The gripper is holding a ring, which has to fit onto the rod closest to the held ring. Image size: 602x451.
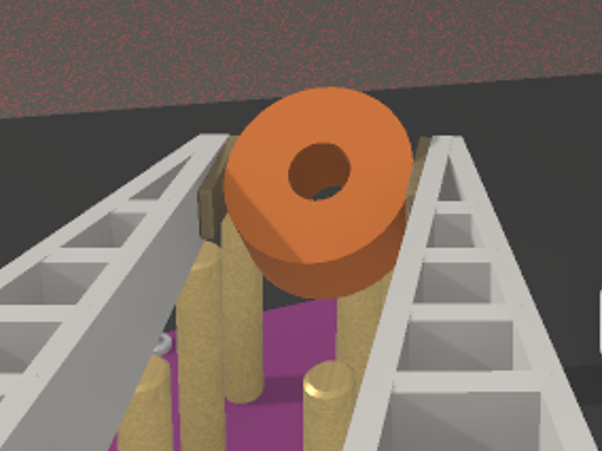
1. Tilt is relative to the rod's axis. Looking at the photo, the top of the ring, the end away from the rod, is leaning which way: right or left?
left
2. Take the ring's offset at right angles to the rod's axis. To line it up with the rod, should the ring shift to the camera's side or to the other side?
the camera's side
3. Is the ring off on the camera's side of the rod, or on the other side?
the other side
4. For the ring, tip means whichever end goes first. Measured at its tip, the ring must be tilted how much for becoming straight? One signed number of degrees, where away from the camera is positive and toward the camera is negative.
-34°
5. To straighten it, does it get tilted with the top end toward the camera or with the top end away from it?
Top away
